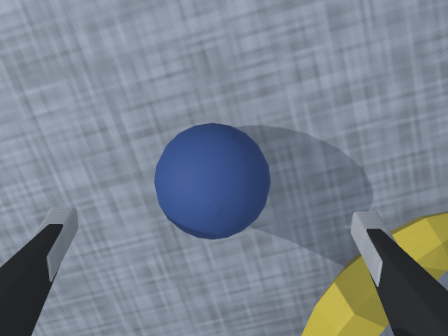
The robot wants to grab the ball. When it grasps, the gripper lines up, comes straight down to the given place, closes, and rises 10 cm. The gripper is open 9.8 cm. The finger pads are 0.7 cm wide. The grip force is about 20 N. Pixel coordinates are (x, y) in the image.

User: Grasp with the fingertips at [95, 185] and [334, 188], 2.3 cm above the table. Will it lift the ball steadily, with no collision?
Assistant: Yes.
